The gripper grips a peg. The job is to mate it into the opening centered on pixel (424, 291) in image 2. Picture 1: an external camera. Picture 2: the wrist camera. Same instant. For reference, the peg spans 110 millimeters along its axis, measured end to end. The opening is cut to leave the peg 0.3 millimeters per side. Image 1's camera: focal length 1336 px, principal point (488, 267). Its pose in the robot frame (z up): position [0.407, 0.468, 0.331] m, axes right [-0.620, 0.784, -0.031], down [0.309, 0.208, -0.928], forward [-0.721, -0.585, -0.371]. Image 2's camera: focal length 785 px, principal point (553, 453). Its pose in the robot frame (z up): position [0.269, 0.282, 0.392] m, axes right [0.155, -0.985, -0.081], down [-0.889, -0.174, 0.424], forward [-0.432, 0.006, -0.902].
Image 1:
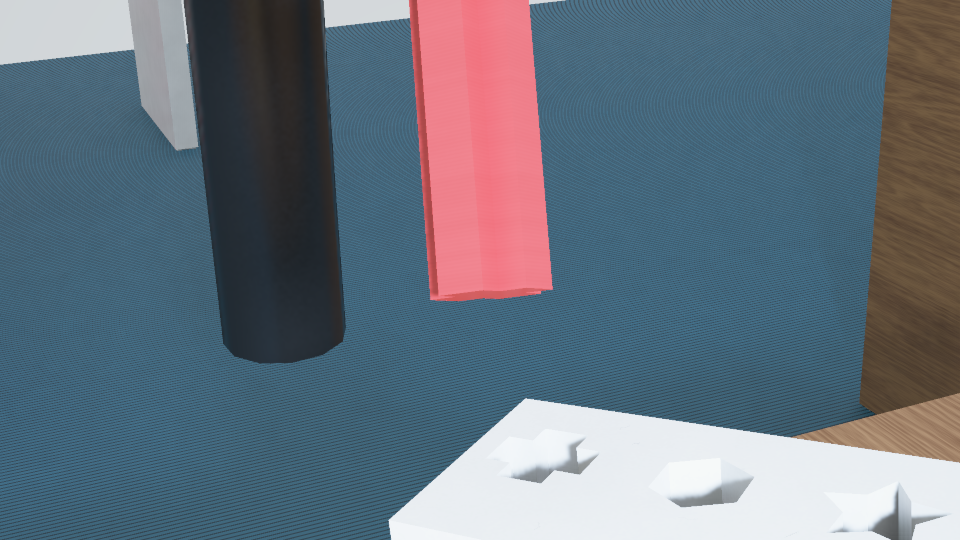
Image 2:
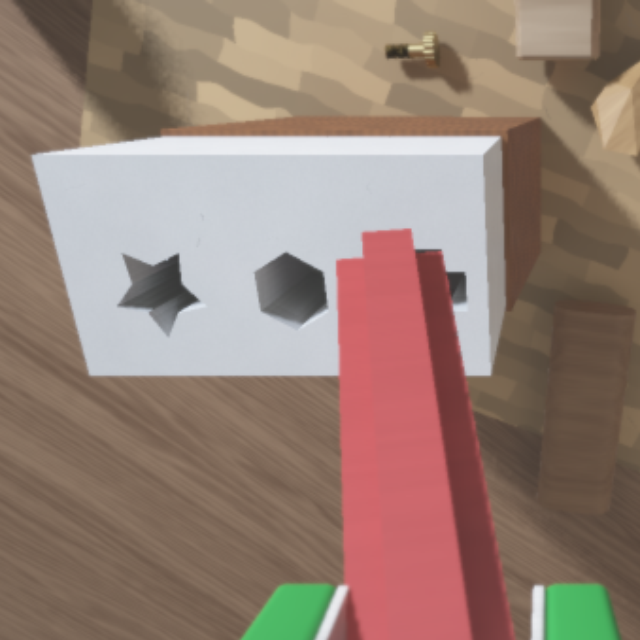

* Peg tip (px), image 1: (491, 294)
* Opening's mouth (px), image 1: (543, 455)
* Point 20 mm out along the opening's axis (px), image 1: (534, 366)
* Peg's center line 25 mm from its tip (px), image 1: (481, 164)
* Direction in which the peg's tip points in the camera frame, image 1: [0.08, 0.99, -0.10]
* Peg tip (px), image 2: (392, 275)
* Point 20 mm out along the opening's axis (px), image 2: (412, 312)
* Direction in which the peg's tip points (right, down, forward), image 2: [-0.20, -0.73, 0.66]
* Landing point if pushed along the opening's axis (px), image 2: (422, 240)
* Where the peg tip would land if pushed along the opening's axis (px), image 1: (511, 484)
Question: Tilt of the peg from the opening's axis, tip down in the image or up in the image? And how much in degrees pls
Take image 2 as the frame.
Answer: 22 deg up
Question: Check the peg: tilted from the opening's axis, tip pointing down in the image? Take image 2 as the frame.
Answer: No
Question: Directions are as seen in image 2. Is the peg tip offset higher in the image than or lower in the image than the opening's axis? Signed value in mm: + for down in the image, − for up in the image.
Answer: -13.2
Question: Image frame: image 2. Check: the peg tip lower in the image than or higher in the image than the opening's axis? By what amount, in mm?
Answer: 13.2 mm higher
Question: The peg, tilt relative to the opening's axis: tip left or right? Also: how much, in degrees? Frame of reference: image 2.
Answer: 11 deg left
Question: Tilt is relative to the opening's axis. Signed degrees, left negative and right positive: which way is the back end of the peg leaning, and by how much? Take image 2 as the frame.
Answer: +11°
